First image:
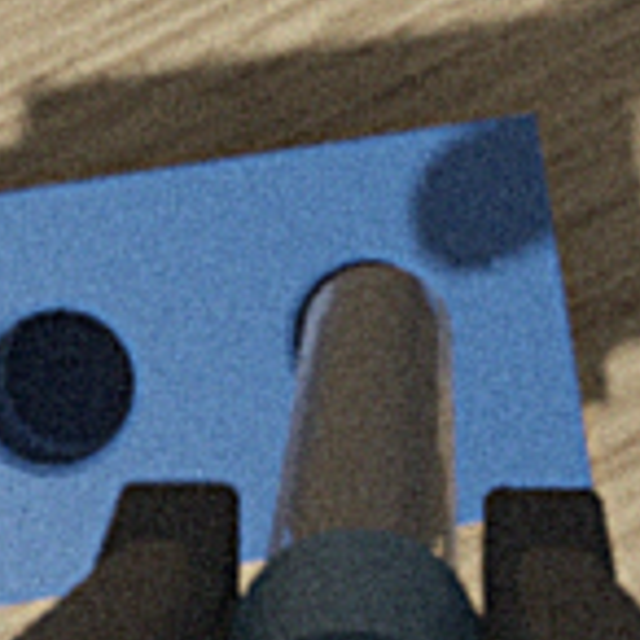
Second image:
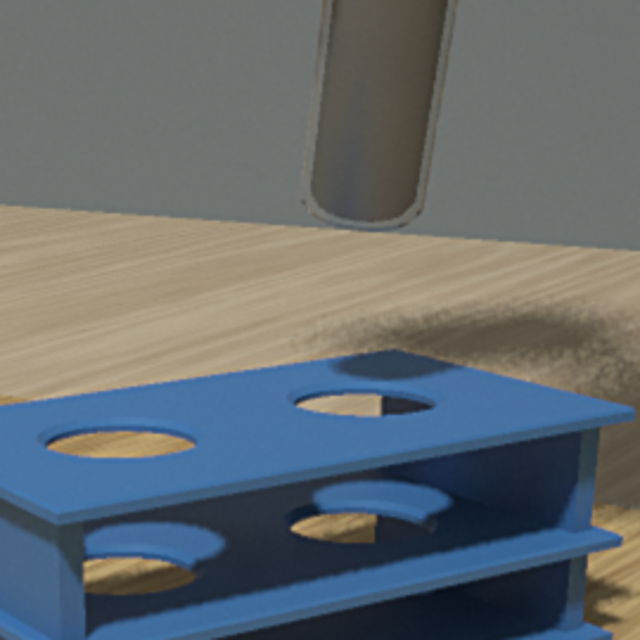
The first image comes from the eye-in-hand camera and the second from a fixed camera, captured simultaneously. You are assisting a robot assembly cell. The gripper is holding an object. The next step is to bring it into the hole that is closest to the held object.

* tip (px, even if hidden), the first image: [379, 329]
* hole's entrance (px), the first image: [369, 336]
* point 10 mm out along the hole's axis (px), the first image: [373, 346]
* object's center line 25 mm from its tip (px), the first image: [370, 449]
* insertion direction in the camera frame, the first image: [-0.09, 0.15, 0.98]
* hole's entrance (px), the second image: [365, 397]
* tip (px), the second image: [361, 207]
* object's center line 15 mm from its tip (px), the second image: [378, 86]
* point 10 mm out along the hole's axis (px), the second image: [368, 317]
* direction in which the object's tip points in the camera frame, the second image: [-0.03, 0.76, 0.65]
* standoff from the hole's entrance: 22.8 mm
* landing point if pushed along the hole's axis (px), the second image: [353, 392]
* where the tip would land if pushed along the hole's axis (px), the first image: [369, 310]
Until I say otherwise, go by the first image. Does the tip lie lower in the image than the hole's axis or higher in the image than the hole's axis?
higher
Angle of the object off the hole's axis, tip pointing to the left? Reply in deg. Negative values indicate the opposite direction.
-4
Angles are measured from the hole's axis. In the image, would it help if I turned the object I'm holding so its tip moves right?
No
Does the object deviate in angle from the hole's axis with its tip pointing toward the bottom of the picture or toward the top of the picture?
up
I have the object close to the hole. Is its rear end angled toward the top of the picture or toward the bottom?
Bottom
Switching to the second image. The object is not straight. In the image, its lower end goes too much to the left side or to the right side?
left
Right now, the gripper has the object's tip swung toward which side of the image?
Left
